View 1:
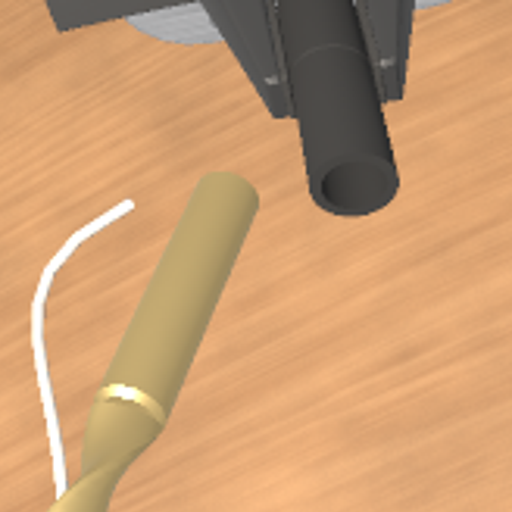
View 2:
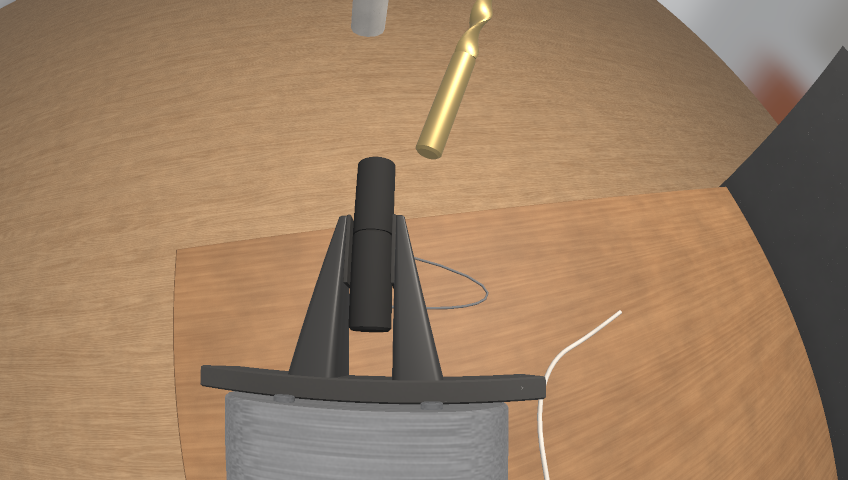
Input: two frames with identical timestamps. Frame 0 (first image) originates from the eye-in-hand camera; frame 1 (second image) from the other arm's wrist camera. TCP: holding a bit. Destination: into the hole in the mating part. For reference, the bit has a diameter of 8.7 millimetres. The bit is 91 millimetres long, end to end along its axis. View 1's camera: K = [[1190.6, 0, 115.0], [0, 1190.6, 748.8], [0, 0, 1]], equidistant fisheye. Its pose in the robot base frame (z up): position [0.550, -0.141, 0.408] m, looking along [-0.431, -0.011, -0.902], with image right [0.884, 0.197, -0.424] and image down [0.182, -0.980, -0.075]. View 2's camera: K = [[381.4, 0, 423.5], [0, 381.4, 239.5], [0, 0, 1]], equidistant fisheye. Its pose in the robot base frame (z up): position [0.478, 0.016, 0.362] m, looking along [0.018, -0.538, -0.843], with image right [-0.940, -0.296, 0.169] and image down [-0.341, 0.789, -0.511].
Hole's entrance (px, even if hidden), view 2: (376, 166)
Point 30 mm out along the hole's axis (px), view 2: (381, 94)

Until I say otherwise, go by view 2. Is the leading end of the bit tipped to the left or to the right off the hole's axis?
Left
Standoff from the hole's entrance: 1.8 mm
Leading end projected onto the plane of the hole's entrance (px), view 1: (228, 183)

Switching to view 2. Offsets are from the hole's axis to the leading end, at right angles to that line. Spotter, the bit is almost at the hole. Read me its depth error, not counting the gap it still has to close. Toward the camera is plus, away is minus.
+5.4 mm

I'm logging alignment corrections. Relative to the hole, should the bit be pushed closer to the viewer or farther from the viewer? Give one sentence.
It should be pushed farther from the viewer.
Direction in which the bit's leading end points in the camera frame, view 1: [0.33, -0.88, 0.35]
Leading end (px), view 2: (427, 154)
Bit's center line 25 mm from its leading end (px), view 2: (451, 91)

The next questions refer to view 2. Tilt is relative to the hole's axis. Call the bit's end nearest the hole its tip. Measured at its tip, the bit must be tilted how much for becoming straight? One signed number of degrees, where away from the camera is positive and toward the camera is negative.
-9°

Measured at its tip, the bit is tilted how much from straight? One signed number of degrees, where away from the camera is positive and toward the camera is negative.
+9°
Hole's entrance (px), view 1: (354, 185)
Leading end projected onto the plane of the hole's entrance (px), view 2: (427, 159)
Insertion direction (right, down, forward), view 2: [0.00, 0.95, -0.31]
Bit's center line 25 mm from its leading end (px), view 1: (171, 320)
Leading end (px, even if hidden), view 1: (229, 192)
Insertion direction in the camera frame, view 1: [-0.02, -0.94, 0.33]
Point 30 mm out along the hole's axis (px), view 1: (386, 356)

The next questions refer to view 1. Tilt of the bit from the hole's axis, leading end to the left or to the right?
Right

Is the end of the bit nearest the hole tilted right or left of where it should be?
right
